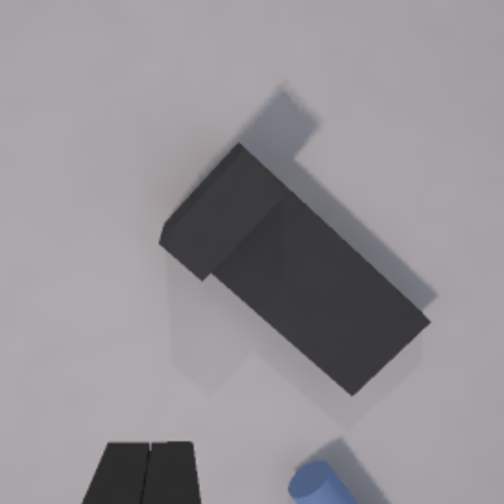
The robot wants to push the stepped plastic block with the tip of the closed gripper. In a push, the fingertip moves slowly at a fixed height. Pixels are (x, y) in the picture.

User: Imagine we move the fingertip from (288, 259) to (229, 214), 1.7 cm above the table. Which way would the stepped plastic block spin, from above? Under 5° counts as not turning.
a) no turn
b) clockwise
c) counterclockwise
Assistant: a
